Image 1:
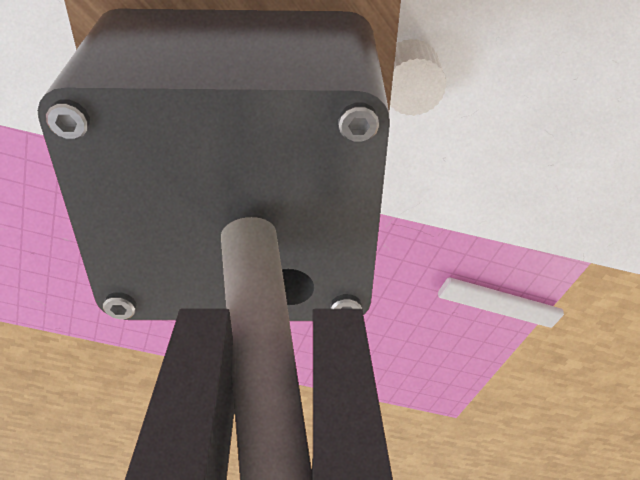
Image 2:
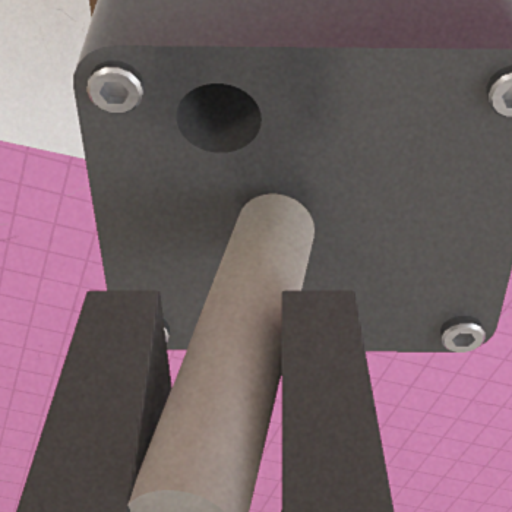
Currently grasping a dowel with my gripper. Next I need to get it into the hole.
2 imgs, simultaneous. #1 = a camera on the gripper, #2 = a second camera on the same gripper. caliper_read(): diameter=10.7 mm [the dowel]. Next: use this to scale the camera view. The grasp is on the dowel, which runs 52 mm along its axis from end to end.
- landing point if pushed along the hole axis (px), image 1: (249,227)
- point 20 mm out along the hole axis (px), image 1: (285,361)
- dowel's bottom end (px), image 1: (248,235)
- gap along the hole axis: 3 mm
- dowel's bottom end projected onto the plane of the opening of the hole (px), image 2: (276,215)
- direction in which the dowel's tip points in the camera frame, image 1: [-0.15, -0.78, 0.61]
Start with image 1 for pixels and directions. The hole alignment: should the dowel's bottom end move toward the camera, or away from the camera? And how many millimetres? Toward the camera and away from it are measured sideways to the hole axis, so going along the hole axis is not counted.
away, 16 mm
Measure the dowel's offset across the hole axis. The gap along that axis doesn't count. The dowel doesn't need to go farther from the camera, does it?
Yes, it does.
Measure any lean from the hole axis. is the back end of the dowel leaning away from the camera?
yes
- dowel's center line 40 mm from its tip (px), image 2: (212,433)
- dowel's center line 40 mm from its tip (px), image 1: (271,436)
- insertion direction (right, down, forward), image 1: [0.00, -0.65, 0.76]
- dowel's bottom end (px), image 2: (275,228)
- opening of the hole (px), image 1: (288,287)
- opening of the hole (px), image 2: (218,119)
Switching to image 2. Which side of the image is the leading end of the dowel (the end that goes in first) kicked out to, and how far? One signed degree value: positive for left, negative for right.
-9°
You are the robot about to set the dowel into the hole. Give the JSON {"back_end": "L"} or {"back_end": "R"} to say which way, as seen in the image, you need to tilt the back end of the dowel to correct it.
{"back_end": "R"}
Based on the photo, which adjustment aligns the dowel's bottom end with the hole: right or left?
left
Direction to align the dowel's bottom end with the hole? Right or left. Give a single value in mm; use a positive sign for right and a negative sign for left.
-8
